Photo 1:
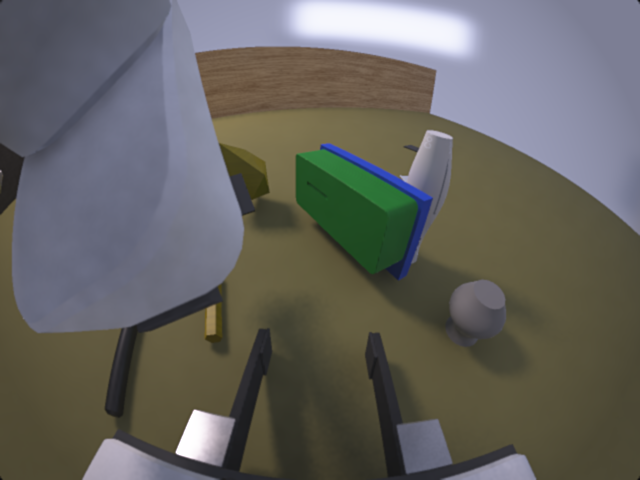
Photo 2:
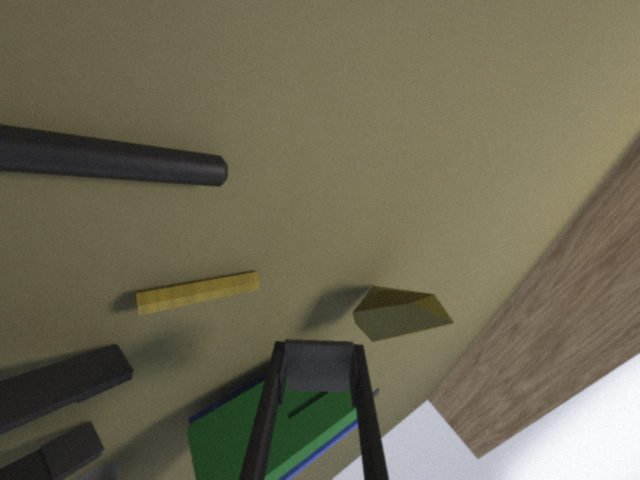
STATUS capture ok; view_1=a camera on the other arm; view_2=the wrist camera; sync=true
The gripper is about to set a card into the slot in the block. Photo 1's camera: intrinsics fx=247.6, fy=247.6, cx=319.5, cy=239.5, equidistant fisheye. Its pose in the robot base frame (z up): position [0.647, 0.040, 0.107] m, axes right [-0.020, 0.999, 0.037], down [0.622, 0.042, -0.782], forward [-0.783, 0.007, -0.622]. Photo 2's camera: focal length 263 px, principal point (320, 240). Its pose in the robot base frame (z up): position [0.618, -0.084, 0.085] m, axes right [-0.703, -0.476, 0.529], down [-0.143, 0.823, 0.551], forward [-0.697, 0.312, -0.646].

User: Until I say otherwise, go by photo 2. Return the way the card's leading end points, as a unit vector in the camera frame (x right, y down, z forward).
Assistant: [-0.01, 0.83, 0.56]
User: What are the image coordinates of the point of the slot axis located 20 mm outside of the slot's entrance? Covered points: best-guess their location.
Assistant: (307, 388)
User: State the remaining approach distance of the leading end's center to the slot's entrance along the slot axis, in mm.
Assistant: 43.6 mm
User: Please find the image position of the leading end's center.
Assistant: (318, 389)
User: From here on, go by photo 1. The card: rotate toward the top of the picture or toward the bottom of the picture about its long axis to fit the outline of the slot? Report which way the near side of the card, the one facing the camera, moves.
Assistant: Up
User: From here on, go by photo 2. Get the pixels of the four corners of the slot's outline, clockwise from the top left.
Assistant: (286, 413), (325, 387), (328, 392), (289, 419)
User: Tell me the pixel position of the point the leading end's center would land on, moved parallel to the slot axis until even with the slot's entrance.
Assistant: (317, 422)
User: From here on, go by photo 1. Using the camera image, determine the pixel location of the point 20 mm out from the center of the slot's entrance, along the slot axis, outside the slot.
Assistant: (287, 197)
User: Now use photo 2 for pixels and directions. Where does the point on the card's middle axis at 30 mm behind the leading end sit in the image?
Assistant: (318, 345)
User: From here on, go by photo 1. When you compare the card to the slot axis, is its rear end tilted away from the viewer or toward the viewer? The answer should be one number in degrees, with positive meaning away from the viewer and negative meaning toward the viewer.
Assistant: +5
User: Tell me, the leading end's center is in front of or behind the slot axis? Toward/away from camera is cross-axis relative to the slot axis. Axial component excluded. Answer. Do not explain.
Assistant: In front
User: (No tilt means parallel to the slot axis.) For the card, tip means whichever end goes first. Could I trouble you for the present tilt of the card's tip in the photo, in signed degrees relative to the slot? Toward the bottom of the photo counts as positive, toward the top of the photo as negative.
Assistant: -3°
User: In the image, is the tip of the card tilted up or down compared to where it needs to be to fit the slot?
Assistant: up
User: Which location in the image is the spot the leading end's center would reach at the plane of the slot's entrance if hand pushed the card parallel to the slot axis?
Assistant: (317, 175)
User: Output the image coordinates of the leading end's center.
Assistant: (247, 191)
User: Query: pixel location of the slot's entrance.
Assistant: (316, 190)
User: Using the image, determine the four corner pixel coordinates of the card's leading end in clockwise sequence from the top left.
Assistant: (241, 173), (255, 209), (255, 211), (241, 175)
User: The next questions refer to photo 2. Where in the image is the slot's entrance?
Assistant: (308, 402)
